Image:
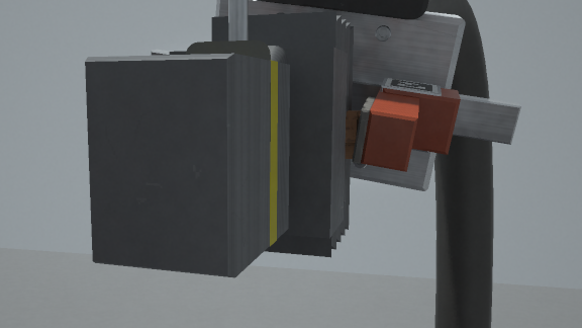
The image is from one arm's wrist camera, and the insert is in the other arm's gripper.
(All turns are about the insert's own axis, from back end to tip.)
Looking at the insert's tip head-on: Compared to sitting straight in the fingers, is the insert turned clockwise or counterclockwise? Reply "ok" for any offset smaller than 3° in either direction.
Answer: counterclockwise
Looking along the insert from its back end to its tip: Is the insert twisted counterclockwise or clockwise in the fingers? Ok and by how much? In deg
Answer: 9° clockwise
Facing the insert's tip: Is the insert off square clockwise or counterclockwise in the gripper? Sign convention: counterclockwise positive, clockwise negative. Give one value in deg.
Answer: +9
